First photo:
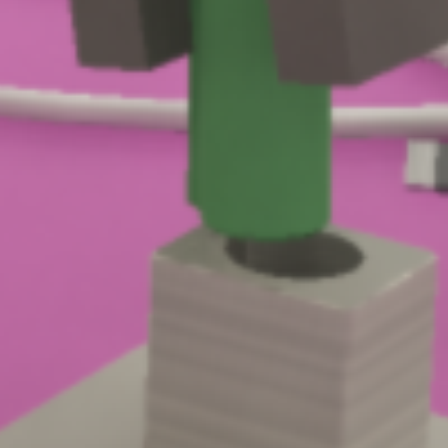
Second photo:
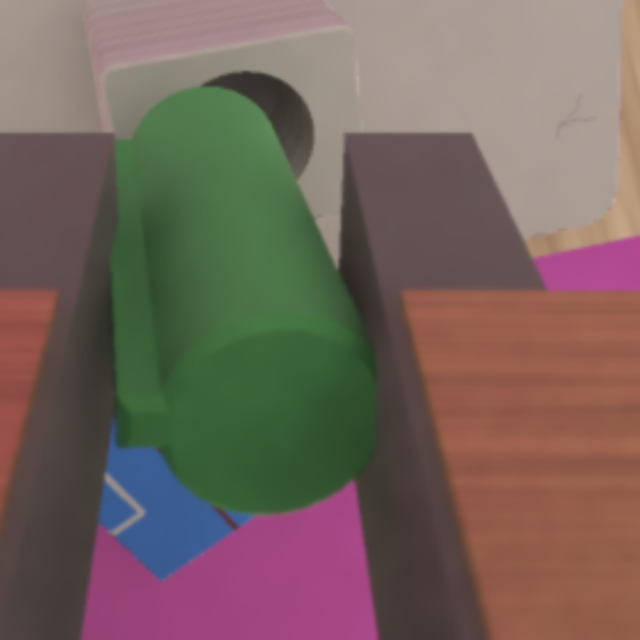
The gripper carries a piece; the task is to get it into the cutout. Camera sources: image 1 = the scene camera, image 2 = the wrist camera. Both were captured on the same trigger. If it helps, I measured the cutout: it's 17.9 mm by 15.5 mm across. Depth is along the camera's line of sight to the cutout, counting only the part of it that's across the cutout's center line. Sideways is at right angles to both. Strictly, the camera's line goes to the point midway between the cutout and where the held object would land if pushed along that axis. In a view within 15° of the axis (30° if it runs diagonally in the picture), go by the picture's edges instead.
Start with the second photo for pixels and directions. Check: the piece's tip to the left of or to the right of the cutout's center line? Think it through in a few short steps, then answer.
Tip at [203, 154], cutout at [241, 142]
Gap along the axis ≈ 2.2 mm
Pushed straight in, it lands at [199, 145]
Its miss has a component of 38.7 px to the left
Scale that way ≈ 9.85 px/mm
Offset = 38.7 / 9.85 = 3.9 mm
=> left
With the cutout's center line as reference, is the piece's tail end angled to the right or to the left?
left
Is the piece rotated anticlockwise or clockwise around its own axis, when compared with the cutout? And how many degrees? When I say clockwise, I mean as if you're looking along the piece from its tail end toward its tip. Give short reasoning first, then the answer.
Across its tip, its midline runs from [124, 154] to [280, 154]
Matched to the cutout, that would run from [125, 166] to [280, 141]
So it's rolled about 10° clockwise
=> clockwise, 10°
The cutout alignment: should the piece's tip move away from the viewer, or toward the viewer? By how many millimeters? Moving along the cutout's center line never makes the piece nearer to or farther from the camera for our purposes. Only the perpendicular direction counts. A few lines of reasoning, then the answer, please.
The second photo: tip at [203, 154], cutout at [241, 142]
The first photo: tip at [264, 223], cutout at [294, 252]
Let g be the gap along the axis, d the offset away from the second photo's camera, and s the offset to the right in the second photo
s ≈ -3.9 mm
In the second photo it looks -0.7 mm out along the axis: 0.45 g + 0.89 d + 0.03 s = -0.7
In the first photo it looks 3.0 mm out along the axis: 0.93 g - 0.37 d - 0.08 s = 3.0
Solving: g = 2.2 mm, d = -1.8 mm
=> away, 1.8 mm
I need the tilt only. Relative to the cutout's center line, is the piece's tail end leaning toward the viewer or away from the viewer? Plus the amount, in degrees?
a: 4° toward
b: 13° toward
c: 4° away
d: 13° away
a
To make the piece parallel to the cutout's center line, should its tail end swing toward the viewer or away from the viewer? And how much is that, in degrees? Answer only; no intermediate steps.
away, 4°
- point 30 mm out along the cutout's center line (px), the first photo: [305, 1]
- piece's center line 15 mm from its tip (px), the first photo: [265, 96]
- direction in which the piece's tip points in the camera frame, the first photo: [0.02, 0.99, 0.16]
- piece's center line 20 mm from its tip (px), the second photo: [227, 244]
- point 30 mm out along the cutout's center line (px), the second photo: [321, 299]
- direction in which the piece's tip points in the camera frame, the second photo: [-0.12, -0.31, 0.94]
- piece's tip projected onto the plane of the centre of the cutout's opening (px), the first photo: [263, 242]
